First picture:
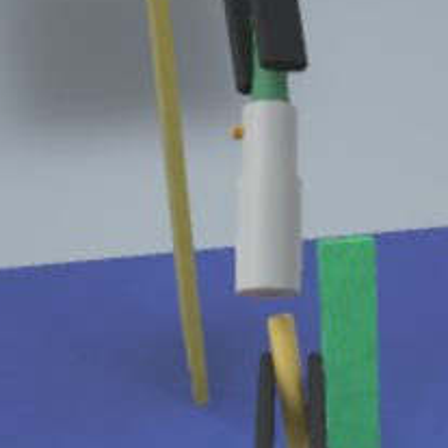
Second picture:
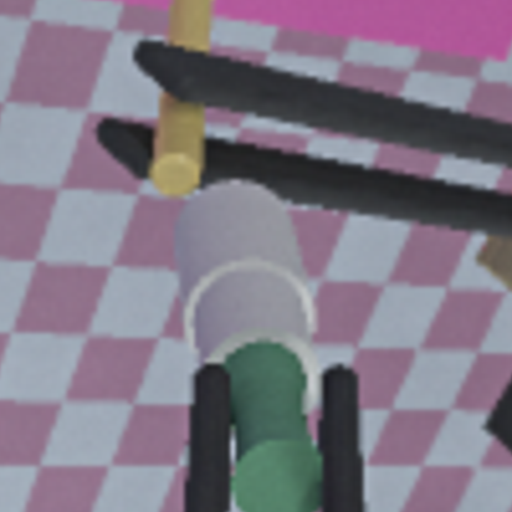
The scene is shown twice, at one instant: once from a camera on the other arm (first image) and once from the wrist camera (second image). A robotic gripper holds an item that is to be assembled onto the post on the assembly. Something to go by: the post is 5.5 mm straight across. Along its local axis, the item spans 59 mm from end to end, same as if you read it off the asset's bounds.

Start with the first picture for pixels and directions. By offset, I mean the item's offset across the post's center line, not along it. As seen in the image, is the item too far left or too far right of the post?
Too far left
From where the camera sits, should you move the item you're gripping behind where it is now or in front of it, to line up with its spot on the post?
Behind
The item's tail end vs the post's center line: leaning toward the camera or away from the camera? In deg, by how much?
1.2° toward
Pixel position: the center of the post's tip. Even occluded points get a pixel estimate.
(280, 315)
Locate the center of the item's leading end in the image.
(268, 293)
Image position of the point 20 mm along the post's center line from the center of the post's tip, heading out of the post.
(266, 225)
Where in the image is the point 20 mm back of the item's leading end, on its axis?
(269, 197)
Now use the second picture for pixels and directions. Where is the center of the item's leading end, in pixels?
(233, 236)
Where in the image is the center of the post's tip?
(175, 178)
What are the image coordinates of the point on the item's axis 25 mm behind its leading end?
(250, 326)
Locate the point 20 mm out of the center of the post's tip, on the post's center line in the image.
(167, 268)
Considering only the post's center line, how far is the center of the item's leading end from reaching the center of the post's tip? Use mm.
3.6 mm
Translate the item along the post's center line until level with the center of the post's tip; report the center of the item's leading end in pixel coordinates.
(234, 221)
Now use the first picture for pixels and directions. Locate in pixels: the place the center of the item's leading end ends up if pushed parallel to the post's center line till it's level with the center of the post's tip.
(271, 311)
